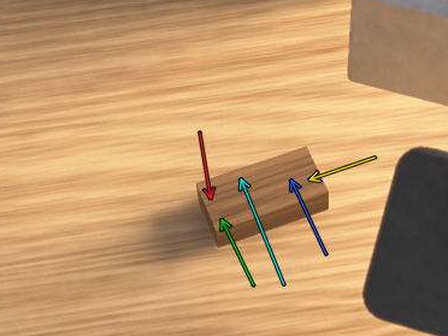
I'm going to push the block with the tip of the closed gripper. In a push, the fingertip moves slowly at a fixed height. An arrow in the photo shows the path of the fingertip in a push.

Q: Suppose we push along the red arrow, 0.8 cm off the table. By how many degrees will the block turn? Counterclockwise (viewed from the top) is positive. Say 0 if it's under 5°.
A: 27
